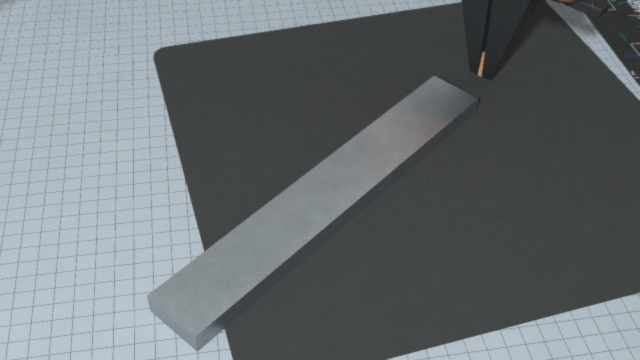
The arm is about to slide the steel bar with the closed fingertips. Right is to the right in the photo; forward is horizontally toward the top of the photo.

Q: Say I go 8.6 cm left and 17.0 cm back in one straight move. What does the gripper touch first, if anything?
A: The steel bar
